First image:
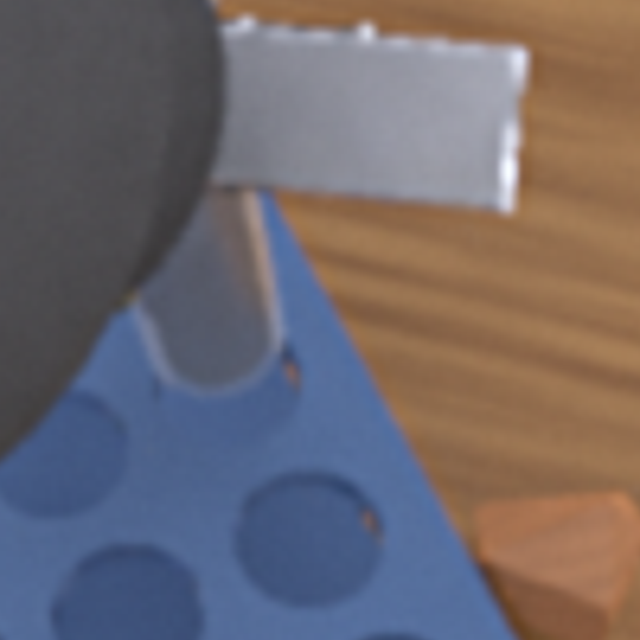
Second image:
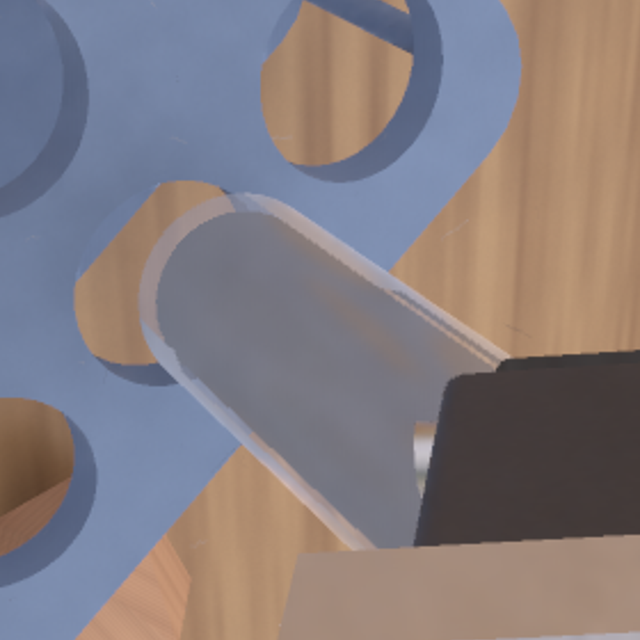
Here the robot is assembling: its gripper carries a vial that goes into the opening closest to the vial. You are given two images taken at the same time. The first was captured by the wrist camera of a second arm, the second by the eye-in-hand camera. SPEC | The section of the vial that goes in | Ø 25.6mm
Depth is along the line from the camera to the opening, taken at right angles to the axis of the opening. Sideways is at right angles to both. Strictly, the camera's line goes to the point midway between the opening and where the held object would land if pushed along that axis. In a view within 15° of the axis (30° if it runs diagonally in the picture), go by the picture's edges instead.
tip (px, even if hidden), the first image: (215,337)
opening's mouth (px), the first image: (229,381)
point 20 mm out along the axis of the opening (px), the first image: (227,328)
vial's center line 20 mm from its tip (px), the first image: (201,288)
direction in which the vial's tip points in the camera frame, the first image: [0.04, 0.37, 0.93]
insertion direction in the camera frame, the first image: [-0.06, 0.44, 0.89]
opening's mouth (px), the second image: (175,286)
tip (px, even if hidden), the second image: (234,293)
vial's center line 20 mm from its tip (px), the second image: (302,349)
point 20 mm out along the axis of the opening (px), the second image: (252,347)
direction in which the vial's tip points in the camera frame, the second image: [-0.52, -0.48, 0.70]
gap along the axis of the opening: 11.7 mm
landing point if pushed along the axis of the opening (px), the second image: (190,260)
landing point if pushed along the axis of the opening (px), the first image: (216,367)
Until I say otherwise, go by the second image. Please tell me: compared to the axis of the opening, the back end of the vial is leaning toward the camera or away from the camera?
toward
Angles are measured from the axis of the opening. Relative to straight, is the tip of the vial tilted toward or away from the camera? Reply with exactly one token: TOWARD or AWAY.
AWAY
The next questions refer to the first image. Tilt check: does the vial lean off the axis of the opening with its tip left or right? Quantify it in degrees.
right, 6°
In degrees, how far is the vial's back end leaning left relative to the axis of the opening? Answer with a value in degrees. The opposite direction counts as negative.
6
